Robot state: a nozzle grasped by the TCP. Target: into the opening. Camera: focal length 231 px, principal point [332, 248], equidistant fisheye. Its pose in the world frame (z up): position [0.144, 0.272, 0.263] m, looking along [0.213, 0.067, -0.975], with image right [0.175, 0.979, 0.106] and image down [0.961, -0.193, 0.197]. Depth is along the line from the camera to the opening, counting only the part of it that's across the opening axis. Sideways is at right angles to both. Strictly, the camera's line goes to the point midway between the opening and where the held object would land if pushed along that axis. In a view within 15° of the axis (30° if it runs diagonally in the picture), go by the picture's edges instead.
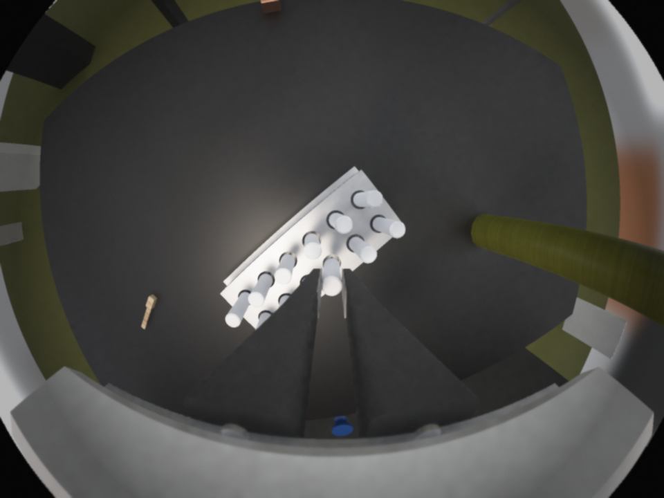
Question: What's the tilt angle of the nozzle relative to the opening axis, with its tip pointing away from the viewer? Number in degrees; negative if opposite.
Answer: 2
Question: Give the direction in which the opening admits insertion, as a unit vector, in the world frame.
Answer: [0.00, 0.00, -1.00]
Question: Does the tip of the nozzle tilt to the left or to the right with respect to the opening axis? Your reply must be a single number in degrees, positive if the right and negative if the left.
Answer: 6
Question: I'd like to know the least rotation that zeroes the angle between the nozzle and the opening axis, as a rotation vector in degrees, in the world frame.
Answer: [-6, 1, 0]
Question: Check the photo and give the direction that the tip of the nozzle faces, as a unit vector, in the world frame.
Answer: [0.02, 0.10, -0.99]
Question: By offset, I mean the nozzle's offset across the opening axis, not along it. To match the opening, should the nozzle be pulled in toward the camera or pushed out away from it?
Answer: Pushed out
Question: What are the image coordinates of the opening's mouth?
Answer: [331, 263]
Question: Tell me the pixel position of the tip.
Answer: [331, 257]
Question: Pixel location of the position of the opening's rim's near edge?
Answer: [328, 255]
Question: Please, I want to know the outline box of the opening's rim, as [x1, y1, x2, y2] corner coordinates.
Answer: [322, 254, 341, 272]
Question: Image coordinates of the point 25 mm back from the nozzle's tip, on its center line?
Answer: [331, 264]
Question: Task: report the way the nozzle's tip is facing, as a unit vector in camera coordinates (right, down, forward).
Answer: [0.00, -0.20, 0.98]
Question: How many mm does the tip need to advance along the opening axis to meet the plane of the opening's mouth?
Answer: Unclear at this size: about 0 to 17 mm. A closer look would help.
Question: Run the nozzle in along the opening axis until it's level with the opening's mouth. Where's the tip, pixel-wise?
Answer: [331, 257]
